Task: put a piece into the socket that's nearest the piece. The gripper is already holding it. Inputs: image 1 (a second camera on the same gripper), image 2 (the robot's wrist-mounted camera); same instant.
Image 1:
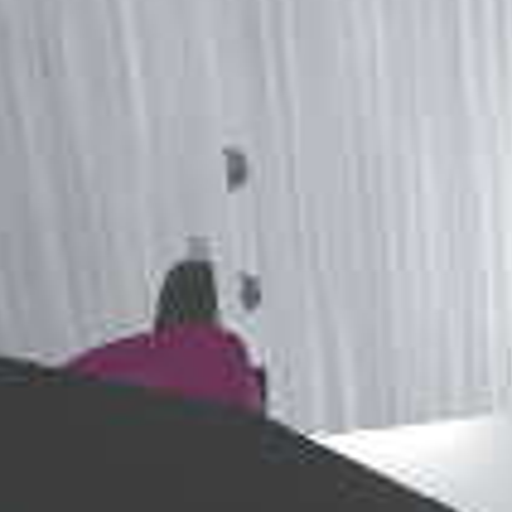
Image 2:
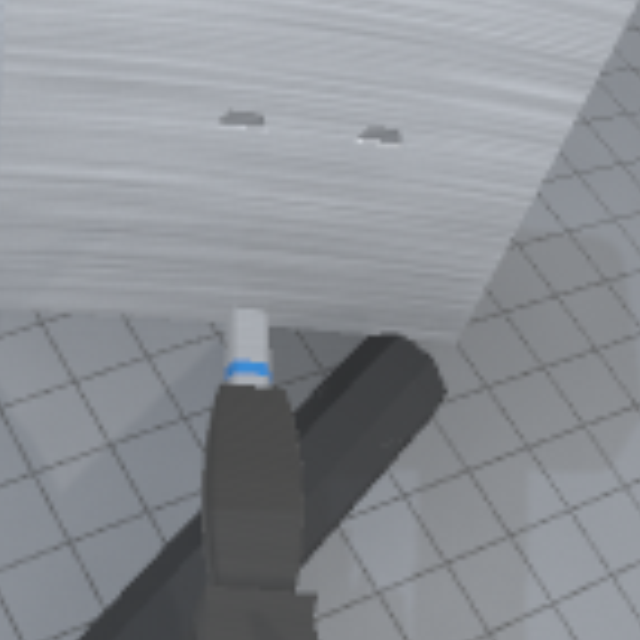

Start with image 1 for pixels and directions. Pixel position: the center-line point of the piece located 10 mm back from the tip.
(196, 291)
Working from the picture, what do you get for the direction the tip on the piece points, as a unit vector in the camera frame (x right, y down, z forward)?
[0.00, -0.22, 0.98]
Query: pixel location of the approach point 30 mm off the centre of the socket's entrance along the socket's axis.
(242, 262)
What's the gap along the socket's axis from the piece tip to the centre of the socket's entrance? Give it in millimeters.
27 mm
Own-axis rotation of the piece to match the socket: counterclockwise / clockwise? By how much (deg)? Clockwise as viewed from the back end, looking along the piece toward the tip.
Can't tell exactly from this view: probably between 23.0° clockwise and 6.0° counterclockwise. A closer look or another angle would help.
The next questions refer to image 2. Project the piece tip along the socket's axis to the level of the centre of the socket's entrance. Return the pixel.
(237, 145)
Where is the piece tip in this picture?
(248, 313)
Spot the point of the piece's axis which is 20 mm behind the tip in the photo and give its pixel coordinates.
(251, 471)
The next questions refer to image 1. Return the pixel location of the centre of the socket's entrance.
(236, 168)
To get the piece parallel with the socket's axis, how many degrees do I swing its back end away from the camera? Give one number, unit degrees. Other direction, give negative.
1.4
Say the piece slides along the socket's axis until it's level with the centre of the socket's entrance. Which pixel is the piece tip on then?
(201, 172)
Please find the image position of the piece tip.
(200, 254)
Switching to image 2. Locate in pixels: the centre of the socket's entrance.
(243, 120)
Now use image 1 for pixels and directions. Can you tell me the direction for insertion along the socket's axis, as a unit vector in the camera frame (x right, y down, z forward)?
[-0.04, -0.24, 0.97]
